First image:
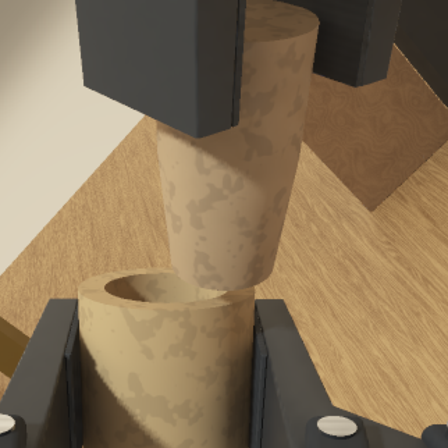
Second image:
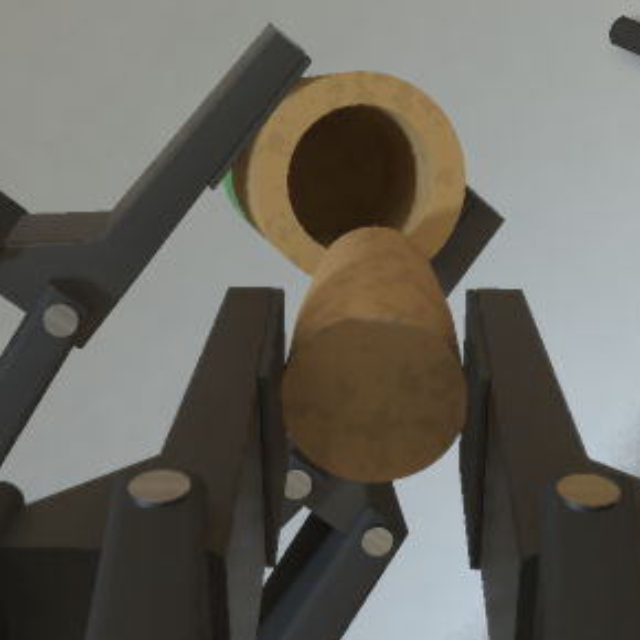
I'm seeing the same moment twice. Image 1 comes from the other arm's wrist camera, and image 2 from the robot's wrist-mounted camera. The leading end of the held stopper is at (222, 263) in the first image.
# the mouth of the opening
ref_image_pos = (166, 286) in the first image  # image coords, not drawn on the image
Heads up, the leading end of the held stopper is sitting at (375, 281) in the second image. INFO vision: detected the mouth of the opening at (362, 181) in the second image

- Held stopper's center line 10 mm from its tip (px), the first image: (225, 199)
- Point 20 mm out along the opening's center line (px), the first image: (167, 155)
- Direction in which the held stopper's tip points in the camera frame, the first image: [0.00, 0.79, 0.62]
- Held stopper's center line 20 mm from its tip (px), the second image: (374, 347)
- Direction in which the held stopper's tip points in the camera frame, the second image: [0.02, -0.47, 0.88]
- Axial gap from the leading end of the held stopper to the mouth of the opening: 5.7 mm
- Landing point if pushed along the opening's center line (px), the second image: (366, 275)
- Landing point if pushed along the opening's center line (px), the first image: (221, 302)
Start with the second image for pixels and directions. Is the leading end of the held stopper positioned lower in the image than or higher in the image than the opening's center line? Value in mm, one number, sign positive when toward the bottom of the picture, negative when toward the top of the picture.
12.2
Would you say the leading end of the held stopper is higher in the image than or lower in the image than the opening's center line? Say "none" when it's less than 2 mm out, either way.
Lower
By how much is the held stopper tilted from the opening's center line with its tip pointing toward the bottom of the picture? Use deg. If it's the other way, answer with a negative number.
-14
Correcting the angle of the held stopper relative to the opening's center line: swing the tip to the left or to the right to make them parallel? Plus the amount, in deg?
11 deg left
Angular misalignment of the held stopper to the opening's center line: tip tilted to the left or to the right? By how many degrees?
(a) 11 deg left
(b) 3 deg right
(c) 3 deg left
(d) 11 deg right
d
